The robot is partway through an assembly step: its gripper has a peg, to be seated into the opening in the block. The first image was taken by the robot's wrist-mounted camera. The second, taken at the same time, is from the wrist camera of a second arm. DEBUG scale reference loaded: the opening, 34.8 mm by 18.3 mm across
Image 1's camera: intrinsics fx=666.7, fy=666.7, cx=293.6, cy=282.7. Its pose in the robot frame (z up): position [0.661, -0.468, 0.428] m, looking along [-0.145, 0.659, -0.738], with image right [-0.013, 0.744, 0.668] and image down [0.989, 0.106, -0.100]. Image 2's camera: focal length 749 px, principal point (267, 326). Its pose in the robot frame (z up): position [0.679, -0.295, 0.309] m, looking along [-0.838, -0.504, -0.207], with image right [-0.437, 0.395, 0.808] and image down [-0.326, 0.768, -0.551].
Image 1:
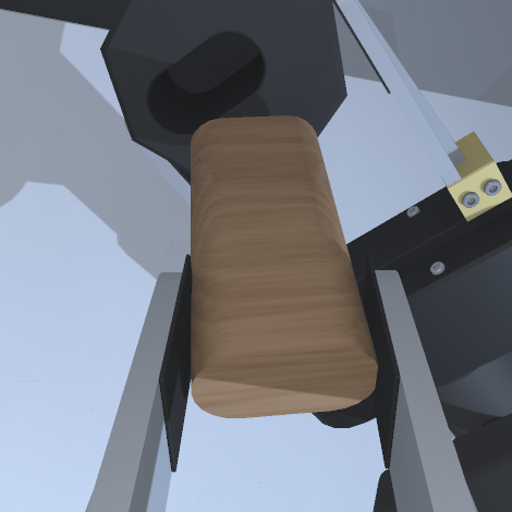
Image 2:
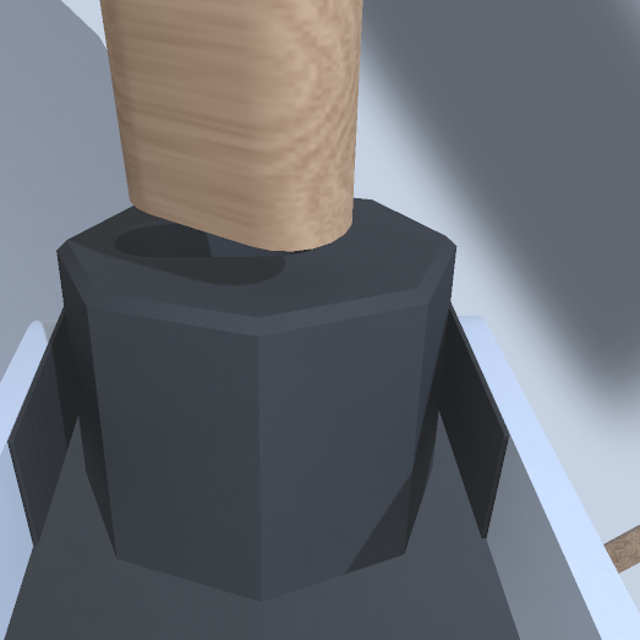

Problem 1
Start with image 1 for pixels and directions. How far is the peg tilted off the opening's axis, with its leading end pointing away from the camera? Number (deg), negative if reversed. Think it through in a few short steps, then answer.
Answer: Leading end at (254, 146)
50 mm back along its center line: (271, 270)
If it were straight, that would be at (248, 236)
The difference has a component of 31.7 px farther from the camera
At about 4.17 px/mm, that's 31.7 / 4.17 = 7.6 mm
Its back end leans asin(7.6 / 50) = 9° that way, so its leading end points closer to the camera
Answer: -9

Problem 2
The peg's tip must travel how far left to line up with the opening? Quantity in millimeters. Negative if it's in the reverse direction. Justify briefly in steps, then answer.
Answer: Leading end at (254, 146), opening at (205, 85)
Gap along the axis ≈ 11.1 mm
Pushed straight in, it lands at (255, 131)
Its miss has a component of 57.4 px right
Scale that way ≈ 3.67 px/mm
Offset = 57.4 / 3.67 = 15.6 mm
Answer: +15.6

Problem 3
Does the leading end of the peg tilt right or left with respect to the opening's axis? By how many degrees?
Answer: 7° left

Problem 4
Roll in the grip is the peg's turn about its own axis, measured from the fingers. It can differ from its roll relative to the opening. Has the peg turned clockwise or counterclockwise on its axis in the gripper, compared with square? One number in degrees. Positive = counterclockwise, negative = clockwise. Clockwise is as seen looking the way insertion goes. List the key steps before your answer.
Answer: Across its leading end, its midline runs from (191, 149) to (316, 143)
Square in the fingers, that would run from (191, 149) to (316, 143)
So it's rolled about 0°
Answer: 0

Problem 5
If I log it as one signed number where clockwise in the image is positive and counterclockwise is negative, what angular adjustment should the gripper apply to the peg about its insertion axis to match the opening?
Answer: -34°

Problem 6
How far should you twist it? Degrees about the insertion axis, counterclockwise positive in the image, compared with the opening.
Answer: +34

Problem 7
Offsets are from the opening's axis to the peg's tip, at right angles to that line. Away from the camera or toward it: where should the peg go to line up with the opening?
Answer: Toward it

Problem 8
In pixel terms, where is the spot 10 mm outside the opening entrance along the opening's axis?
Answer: (201, 97)

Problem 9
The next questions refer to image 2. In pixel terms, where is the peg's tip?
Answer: (236, 203)

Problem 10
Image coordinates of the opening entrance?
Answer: (218, 236)

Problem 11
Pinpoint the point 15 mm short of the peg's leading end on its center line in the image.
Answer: (230, 97)

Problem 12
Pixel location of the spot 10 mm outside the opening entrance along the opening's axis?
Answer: (216, 178)

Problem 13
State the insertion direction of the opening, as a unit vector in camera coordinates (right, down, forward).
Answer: [0.00, 0.90, 0.43]

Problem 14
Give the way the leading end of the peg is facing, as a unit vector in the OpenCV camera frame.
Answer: [0.02, 0.80, 0.60]

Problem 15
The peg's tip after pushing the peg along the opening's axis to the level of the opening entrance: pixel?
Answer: (238, 276)

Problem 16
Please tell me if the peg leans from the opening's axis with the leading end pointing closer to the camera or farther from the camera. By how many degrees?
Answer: 11° farther

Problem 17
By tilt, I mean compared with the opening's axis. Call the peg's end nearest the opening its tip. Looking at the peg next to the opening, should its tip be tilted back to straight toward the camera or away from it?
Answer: Its tip should be tilted back toward the camera.
